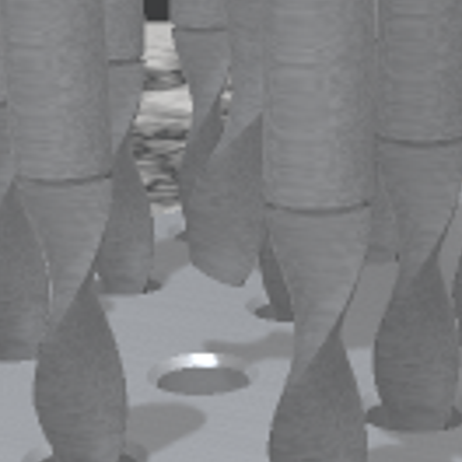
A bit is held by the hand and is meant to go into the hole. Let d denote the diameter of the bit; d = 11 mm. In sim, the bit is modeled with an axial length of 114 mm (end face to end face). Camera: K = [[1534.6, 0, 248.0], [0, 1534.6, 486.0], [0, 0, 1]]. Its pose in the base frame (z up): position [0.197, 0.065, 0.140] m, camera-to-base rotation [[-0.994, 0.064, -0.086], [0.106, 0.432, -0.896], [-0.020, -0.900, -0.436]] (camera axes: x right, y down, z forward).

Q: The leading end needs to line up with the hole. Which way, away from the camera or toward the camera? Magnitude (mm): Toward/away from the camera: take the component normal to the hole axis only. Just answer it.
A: Toward, 6 mm
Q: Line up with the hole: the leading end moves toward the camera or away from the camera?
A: Toward
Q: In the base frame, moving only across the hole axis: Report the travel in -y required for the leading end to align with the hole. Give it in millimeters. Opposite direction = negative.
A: -6
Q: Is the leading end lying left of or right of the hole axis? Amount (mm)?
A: Right, 2 mm
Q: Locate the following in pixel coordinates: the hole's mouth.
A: [203, 373]
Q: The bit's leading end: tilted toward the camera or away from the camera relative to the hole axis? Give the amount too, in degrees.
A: Away, 3°
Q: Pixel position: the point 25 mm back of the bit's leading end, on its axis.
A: [254, 90]
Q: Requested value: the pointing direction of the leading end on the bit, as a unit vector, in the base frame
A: [0.22, -0.07, -0.97]
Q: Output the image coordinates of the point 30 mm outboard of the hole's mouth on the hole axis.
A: [195, 153]
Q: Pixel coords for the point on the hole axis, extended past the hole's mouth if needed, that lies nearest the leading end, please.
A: [199, 285]
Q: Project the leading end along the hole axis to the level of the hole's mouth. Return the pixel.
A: [218, 357]
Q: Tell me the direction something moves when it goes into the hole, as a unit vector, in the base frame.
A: [0.00, 0.00, -1.00]
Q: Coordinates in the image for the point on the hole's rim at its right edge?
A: [249, 372]
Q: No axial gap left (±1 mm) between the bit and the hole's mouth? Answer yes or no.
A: No
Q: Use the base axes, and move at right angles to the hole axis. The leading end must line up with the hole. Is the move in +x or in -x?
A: +x
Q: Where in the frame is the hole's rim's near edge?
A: [203, 391]
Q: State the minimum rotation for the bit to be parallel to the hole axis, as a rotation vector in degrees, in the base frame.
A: [4, 13, 0]
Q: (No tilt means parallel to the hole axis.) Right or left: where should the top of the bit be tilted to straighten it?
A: left
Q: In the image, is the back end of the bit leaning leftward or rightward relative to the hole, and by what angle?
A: Rightward, 13°
